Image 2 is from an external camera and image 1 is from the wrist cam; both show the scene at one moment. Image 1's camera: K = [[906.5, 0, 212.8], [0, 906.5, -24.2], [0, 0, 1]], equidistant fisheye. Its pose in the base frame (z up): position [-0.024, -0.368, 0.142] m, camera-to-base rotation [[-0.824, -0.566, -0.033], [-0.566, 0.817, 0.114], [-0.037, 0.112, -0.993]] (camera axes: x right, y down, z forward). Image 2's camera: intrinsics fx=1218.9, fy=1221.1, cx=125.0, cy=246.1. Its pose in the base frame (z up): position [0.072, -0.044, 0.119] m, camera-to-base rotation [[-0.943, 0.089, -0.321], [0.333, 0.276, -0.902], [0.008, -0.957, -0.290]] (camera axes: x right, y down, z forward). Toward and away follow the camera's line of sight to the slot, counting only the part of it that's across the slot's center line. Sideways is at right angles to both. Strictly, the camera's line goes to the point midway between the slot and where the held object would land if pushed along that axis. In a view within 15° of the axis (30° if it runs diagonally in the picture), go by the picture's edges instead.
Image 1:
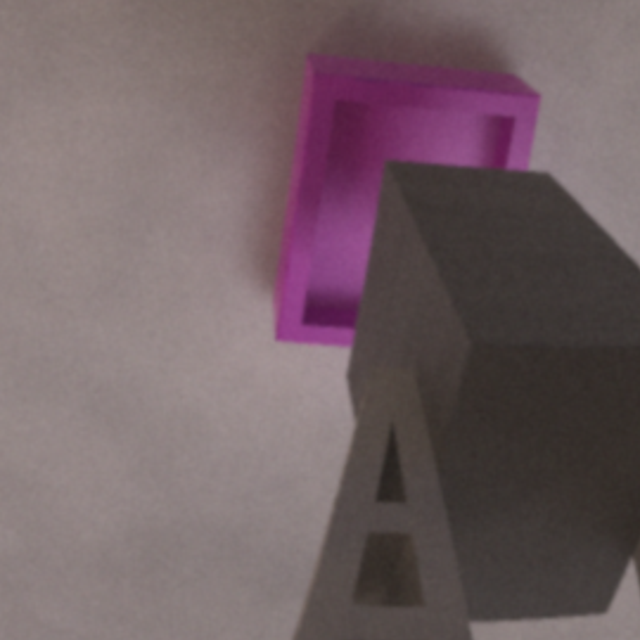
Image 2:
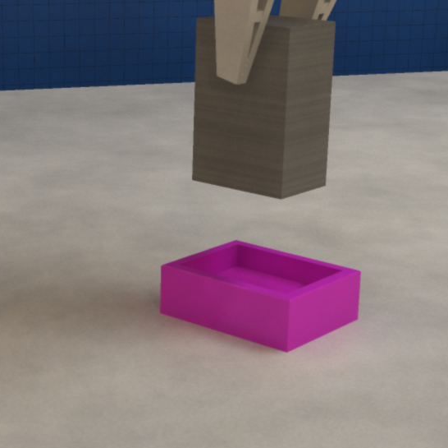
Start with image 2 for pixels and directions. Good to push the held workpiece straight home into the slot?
Yes. It's lined up and straight, so push it straight in.
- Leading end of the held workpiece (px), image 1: [446, 278]
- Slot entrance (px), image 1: [407, 225]
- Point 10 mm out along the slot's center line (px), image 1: [419, 251]
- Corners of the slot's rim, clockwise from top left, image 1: [335, 99], [515, 116], [470, 335], [300, 325]
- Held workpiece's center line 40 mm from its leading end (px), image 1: [534, 467]
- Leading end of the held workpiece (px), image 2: [258, 183]
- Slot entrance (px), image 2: [260, 267]
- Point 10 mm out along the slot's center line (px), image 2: [261, 233]
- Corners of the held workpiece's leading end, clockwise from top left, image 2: [192, 180], [237, 168], [325, 186], [281, 199]
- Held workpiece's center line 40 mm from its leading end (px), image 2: [264, 38]
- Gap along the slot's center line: 23.9 mm
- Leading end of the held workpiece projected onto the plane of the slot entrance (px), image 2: [255, 265]
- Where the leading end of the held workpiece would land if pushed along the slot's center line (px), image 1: [414, 211]
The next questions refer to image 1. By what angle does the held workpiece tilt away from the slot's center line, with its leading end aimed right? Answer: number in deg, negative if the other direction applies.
0.0
